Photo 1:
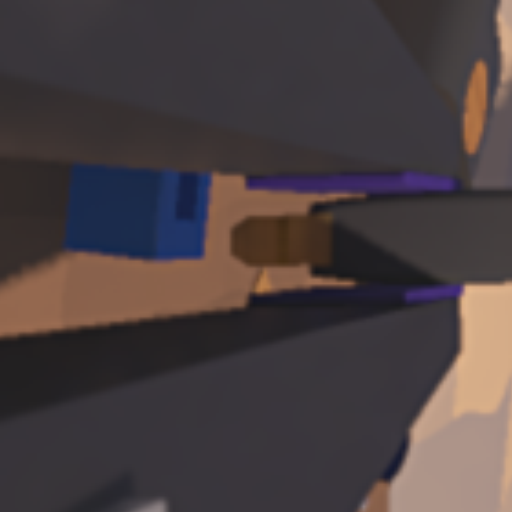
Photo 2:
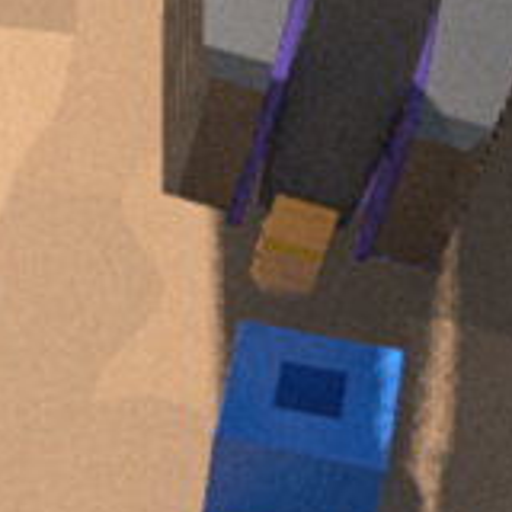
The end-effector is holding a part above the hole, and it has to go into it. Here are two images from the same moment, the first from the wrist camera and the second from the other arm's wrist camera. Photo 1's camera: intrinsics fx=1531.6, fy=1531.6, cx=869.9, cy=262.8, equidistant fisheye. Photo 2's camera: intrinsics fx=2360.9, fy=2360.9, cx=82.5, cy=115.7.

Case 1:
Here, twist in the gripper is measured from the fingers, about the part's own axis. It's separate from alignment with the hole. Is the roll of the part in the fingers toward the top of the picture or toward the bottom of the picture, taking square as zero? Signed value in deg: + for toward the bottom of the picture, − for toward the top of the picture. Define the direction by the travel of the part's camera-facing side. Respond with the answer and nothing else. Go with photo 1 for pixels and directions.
0

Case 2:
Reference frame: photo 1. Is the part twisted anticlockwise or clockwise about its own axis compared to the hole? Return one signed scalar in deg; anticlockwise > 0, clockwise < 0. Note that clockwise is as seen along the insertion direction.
0

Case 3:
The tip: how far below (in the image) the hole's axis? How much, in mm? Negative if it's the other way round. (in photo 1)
+4.7

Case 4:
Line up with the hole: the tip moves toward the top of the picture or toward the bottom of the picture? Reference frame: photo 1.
up

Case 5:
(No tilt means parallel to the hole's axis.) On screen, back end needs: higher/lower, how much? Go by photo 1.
Lower, 7°

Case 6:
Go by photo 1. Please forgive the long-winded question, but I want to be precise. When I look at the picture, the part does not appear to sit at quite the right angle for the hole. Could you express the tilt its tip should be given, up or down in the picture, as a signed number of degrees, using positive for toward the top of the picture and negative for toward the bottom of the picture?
+7°

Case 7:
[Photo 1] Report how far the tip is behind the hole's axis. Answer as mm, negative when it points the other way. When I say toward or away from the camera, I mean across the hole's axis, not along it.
-3.9

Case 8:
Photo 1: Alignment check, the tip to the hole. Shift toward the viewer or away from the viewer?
away
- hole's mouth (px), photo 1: (187, 193)
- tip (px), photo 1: (234, 241)
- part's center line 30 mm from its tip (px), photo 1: (497, 236)
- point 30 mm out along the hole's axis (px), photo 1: (437, 222)
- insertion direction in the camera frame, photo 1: [-0.99, -0.11, -0.06]
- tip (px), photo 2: (277, 285)
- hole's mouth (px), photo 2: (310, 389)
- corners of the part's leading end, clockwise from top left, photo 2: (265, 271), (294, 280), (290, 300), (260, 291)
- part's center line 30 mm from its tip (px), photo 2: (367, 22)
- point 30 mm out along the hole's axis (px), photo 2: (356, 130)
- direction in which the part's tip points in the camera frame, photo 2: [-0.19, 0.76, 0.62]
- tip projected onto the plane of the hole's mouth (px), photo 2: (267, 349)
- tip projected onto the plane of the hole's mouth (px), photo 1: (169, 233)
